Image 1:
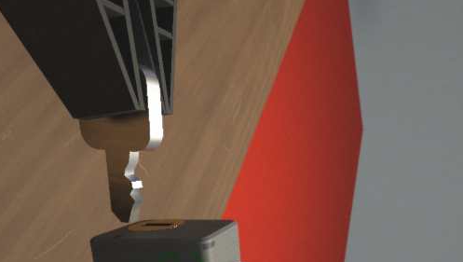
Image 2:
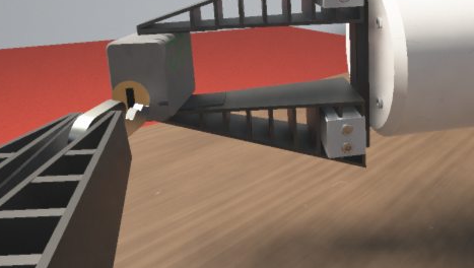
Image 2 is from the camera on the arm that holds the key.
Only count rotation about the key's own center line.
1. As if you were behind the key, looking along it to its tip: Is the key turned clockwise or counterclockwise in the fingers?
clockwise
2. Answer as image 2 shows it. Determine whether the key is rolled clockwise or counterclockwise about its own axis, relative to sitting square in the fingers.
clockwise
